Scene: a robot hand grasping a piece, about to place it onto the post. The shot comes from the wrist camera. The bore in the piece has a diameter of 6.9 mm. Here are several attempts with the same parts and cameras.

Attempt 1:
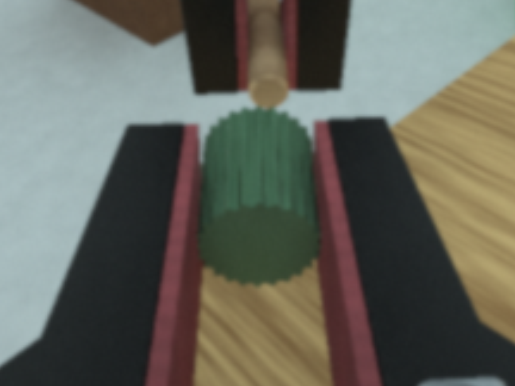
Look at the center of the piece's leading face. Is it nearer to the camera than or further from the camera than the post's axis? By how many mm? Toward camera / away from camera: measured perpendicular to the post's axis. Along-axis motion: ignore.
Further, 0.5 mm
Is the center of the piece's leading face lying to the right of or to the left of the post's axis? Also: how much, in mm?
Left, 2.0 mm
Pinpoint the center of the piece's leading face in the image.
(258, 146)

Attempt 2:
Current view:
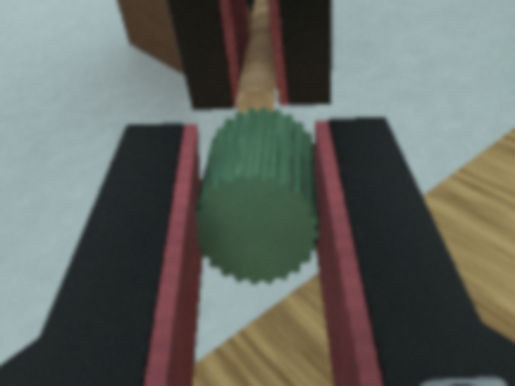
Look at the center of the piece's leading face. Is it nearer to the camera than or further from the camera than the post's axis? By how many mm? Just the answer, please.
Nearer, 2.5 mm
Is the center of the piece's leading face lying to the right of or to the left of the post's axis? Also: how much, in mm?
Right, 2.2 mm
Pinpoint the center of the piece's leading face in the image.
(263, 155)

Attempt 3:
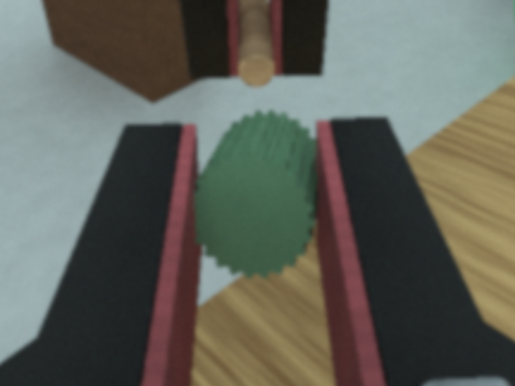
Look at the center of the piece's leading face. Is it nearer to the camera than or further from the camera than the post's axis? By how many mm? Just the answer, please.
Further, 1.1 mm
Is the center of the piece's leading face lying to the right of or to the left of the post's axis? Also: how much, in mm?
Right, 1.6 mm
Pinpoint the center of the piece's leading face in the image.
(269, 162)

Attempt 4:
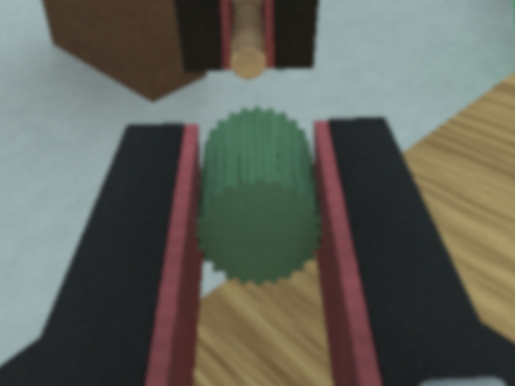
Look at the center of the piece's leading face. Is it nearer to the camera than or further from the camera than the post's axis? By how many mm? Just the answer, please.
Nearer, 0.3 mm
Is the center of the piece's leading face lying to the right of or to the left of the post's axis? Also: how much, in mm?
Right, 1.2 mm
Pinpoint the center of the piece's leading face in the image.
(257, 154)
